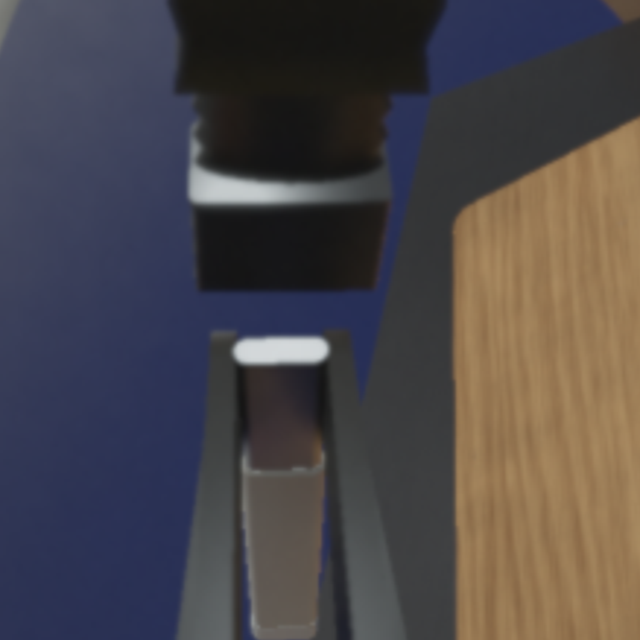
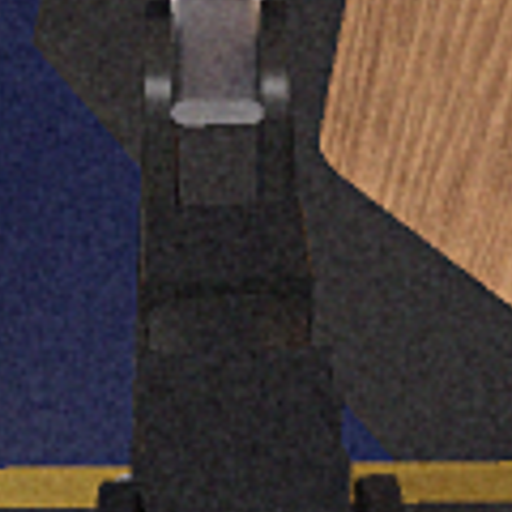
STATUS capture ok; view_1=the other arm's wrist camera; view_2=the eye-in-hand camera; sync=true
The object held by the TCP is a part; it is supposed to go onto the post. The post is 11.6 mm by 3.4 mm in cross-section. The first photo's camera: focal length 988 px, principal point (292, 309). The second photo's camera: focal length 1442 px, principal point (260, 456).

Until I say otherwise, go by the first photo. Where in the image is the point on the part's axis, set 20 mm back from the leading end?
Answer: (292, 111)
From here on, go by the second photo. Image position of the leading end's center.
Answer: (222, 240)
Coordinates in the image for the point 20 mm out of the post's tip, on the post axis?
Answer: (218, 204)
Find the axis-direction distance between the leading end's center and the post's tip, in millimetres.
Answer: 22.4
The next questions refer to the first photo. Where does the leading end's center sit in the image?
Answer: (284, 254)
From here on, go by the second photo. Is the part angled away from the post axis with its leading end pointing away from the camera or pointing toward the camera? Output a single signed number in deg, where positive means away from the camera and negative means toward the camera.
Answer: -1
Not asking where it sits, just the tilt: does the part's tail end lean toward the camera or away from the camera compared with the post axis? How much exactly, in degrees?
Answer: 1 degree away
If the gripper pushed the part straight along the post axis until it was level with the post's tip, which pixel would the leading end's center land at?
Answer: (221, 135)
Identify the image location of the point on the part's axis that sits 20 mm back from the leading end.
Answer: (231, 352)
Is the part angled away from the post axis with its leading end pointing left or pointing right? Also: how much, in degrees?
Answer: 2 degrees left
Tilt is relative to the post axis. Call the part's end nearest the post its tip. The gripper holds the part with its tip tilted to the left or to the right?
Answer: The tip is tilted to the left.
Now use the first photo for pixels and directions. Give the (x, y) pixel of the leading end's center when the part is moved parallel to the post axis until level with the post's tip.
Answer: (285, 372)
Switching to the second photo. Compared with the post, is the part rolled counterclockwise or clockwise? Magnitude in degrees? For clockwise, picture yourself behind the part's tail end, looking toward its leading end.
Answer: 0 degrees
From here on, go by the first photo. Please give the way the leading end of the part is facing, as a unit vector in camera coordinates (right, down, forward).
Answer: [-0.04, 0.60, 0.80]
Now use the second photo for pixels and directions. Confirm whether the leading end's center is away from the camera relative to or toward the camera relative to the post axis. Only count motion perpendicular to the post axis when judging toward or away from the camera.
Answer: Away
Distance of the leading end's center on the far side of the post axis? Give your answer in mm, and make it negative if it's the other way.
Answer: 3.3
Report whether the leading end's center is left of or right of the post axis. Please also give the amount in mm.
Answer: 0.5 mm right
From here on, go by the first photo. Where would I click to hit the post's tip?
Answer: (281, 350)
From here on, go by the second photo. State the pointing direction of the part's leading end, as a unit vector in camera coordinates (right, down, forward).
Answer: [-0.06, -0.71, 0.70]
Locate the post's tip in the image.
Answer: (217, 112)
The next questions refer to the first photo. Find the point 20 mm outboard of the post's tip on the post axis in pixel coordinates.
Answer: (279, 245)
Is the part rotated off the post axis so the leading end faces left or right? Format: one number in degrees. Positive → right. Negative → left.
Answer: -2
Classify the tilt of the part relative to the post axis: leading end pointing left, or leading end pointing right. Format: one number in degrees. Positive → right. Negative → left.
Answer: -2
